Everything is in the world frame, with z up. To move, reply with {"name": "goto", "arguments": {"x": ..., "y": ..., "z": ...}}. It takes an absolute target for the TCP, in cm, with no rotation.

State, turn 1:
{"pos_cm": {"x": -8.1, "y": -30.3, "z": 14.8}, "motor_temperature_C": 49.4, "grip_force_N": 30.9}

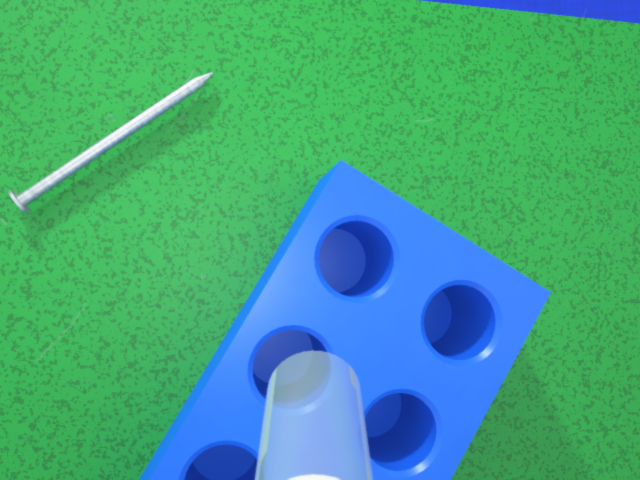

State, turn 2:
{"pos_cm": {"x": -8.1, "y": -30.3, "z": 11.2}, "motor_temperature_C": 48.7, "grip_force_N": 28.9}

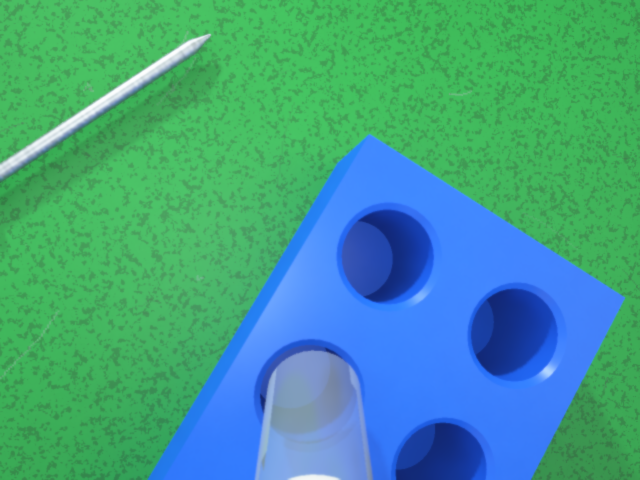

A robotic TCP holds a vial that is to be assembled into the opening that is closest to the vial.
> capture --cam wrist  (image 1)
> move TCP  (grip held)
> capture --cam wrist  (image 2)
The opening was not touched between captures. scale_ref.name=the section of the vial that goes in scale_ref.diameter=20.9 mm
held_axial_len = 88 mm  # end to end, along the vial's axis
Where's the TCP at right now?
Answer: {"x": -8.1, "y": -30.3, "z": 11.2}

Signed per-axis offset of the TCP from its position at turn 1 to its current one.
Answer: {"x": 0.0, "y": 0.0, "z": -3.6}
